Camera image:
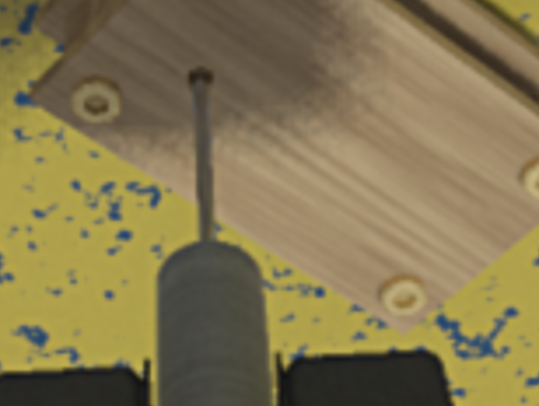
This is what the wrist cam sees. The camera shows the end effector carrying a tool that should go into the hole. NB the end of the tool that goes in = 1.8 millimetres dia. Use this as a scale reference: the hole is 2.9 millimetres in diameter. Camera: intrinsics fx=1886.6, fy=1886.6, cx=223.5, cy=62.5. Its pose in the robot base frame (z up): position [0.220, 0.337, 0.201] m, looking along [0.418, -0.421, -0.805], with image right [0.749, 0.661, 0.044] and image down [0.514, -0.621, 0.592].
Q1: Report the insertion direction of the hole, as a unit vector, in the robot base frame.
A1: [0.00, 0.00, -1.00]
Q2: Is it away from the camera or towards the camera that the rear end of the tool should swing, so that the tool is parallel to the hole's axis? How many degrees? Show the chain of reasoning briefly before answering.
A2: If it were straight, the tool would be seen about 37° from end-on
It's seen about 30° from end-on
Its rear end leans 37 - 30 = 7° towards the camera, so its tip points away from the camera
Answer: Away, 7°
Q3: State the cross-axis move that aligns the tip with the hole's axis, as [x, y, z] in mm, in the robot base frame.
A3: [0.4, -0.3, 0.0]
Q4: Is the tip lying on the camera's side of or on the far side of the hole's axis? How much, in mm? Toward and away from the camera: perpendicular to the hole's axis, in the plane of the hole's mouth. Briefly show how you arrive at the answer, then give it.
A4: Tip at (199, 77), hole at (200, 79)
Gap along the axis ≈ 0.2 mm
Pushed straight in, it lands at (199, 76)
Its miss has a component of 3.4 px towards the camera
Scale that way ≈ 6.95 px/mm
Offset = 3.4 / 6.95 = 0.5 mm
Answer: Camera's side, 0.5 mm
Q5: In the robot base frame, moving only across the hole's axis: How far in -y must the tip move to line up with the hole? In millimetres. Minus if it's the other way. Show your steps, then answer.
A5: Move right ≈ 0.1 mm, along [0.72, 0.69, 0.00]
Move away from the camera ≈ 0.5 mm, along [0.69, -0.72, 0.00]
y: 0.1 × 0.69 + 0.5 × -0.72 = -0.3 mm
Answer: 0.3
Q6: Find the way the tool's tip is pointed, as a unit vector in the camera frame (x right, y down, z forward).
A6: [-0.03, -0.49, 0.87]
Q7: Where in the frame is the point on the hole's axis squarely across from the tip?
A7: (200, 80)
